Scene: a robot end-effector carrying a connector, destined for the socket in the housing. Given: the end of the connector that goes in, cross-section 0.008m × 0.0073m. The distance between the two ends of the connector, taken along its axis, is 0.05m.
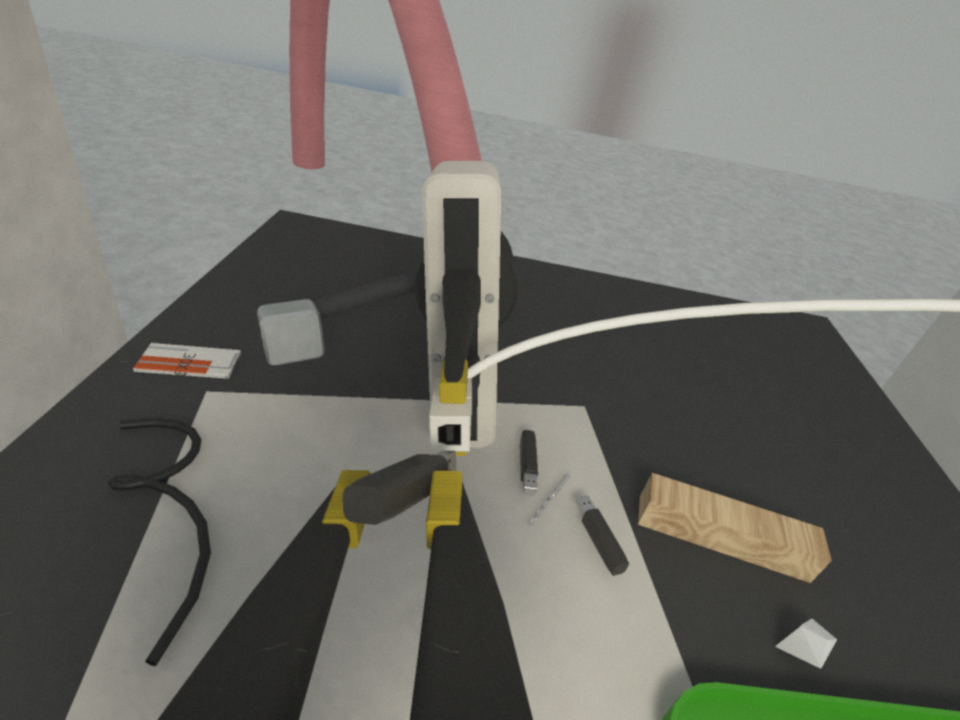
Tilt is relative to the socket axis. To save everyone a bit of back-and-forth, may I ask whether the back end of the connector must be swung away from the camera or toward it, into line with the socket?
Away
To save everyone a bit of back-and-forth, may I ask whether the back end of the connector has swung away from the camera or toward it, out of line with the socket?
Toward
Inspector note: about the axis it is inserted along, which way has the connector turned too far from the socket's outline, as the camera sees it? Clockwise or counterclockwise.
counterclockwise
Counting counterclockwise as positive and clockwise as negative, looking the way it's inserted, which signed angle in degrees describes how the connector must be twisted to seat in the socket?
-6.8°
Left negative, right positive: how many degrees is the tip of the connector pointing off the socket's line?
22.7°
